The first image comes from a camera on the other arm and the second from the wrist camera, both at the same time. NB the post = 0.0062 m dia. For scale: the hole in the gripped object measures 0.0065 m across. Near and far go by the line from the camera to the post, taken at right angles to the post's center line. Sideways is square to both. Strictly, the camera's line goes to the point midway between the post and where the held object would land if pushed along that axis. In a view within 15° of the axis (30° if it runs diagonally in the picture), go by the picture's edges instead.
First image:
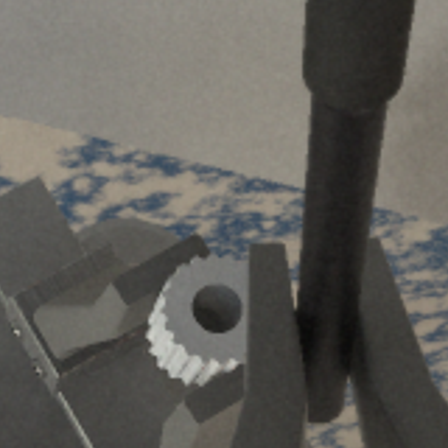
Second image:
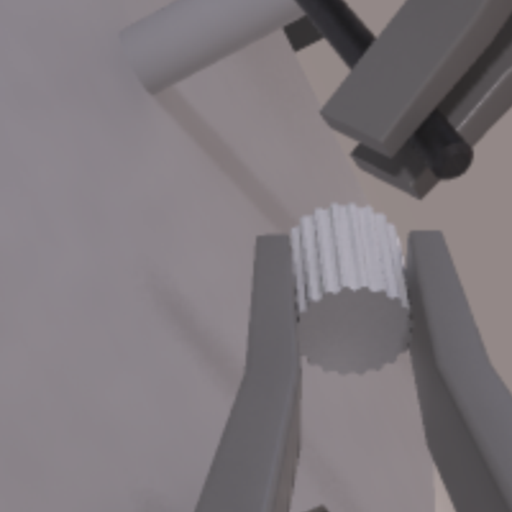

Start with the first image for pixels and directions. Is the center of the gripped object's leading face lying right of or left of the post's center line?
Left

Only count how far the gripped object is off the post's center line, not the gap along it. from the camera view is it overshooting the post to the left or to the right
to the left
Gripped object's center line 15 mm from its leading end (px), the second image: [353, 330]
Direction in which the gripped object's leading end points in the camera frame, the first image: [0.09, -0.32, -0.94]

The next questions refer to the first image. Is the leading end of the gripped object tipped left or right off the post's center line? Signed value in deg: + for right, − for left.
11

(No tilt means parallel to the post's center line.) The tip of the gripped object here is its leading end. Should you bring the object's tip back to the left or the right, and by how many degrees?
The left, 11°
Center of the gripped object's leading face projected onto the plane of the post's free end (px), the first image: [216, 268]
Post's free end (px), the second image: [456, 165]

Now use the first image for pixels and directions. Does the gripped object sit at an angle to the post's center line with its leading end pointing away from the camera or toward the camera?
Toward

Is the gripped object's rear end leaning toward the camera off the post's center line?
No
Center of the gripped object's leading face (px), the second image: [341, 247]

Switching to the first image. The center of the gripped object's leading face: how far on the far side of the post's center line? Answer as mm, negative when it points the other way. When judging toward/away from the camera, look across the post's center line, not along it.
17.1
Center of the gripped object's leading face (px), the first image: [217, 308]
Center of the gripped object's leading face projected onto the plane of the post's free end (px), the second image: [311, 201]
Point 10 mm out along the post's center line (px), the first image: [312, 439]
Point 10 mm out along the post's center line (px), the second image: [492, 208]
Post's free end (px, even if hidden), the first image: [316, 403]
